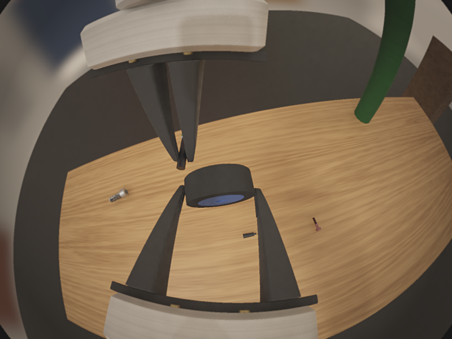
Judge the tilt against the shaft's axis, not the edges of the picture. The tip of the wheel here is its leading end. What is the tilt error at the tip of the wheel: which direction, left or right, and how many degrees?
Left, 12°

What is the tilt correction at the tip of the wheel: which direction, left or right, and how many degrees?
Right, 12°

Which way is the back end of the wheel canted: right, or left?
It's canted right.

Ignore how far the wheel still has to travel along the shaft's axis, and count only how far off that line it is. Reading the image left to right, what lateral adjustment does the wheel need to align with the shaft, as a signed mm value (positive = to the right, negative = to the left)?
-31.8 mm
